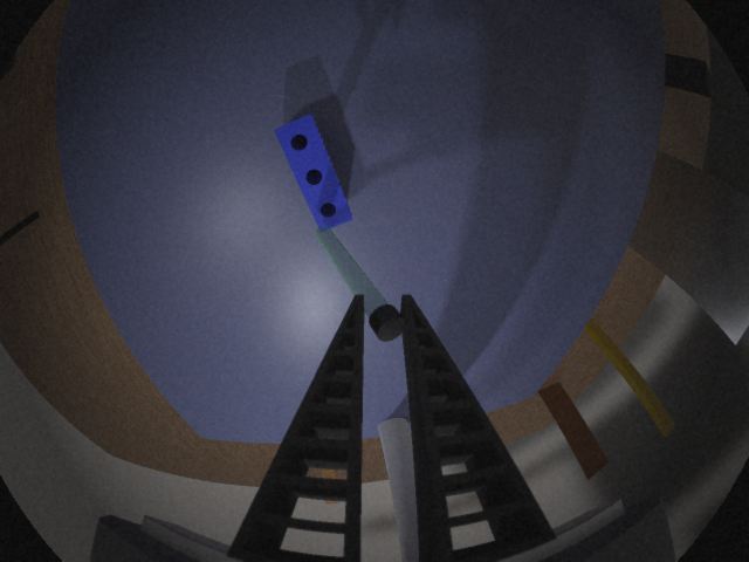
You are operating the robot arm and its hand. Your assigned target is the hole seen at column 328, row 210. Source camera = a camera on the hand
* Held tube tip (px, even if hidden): [322, 231]
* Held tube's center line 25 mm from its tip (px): [332, 246]
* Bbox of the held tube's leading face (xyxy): [316, 225, 329, 237]
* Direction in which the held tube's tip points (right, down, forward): [-0.41, -0.52, 0.75]
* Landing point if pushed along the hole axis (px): [322, 225]
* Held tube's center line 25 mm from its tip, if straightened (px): [323, 247]
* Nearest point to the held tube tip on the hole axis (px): [328, 215]

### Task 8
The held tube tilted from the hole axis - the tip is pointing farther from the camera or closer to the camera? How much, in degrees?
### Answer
1 degree closer

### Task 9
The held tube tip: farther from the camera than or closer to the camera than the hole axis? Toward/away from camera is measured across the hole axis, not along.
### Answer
Farther

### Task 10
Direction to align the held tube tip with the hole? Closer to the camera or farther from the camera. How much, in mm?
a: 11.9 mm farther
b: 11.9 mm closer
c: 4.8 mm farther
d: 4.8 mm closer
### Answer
b

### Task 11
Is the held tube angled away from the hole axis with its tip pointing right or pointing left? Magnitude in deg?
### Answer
14 degrees left

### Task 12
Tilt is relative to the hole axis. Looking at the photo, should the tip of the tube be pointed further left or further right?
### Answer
It should be pointed further right.
